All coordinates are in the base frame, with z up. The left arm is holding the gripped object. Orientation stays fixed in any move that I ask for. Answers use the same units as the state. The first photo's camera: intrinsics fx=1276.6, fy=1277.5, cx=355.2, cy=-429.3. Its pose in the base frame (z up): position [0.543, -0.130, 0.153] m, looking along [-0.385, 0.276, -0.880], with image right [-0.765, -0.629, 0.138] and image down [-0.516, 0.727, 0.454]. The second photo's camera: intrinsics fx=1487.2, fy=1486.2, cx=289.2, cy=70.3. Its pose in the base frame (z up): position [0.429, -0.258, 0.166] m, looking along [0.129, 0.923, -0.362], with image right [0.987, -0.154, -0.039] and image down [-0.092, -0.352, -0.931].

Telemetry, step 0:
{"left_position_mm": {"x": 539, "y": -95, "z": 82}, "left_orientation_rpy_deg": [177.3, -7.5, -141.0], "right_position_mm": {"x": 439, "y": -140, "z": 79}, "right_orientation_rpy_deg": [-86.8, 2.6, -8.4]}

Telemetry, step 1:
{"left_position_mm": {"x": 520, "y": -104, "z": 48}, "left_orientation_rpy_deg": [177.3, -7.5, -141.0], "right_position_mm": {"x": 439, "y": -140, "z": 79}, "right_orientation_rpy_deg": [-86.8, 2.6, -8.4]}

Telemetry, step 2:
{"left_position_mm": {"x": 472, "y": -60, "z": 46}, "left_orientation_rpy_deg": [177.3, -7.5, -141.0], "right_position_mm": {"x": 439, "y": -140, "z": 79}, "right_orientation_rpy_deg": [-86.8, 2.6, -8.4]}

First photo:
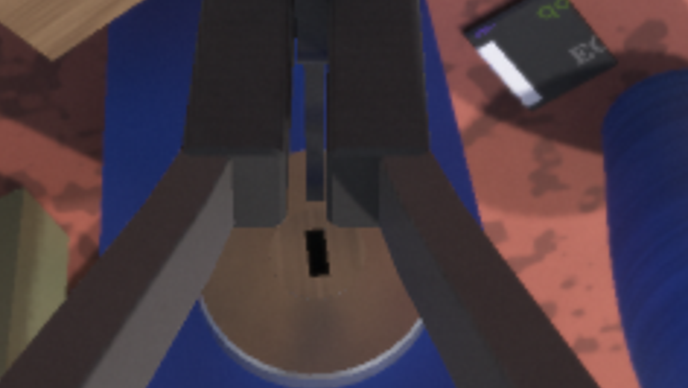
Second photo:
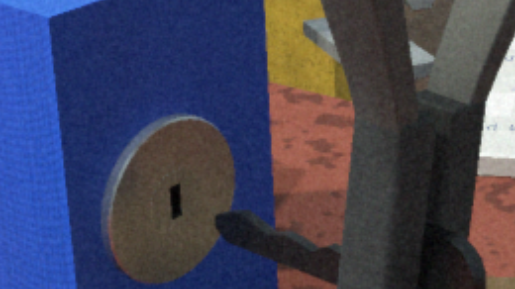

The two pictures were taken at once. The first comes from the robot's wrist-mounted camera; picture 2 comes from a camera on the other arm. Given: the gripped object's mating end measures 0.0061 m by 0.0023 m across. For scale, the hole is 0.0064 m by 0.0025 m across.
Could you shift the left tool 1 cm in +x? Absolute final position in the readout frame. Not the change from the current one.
{"x": 482, "y": -60, "z": 46}

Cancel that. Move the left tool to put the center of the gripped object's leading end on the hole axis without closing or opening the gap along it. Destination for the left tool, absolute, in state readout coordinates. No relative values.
{"x": 472, "y": -60, "z": 46}
